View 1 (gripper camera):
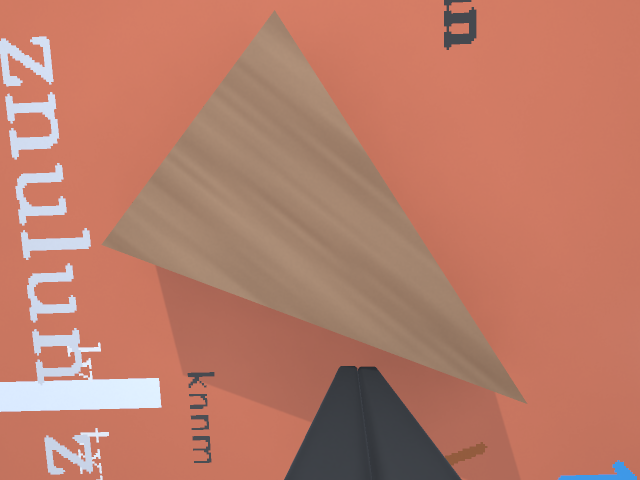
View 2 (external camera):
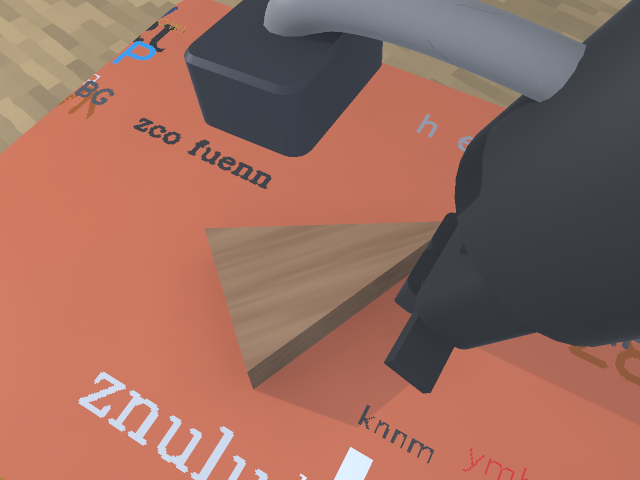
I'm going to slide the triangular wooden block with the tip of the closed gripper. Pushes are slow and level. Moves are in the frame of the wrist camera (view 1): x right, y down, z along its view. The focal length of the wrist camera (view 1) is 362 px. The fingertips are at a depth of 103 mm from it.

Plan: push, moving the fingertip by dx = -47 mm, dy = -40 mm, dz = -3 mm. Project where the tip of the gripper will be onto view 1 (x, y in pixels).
(188, 234)

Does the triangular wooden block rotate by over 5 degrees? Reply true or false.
true
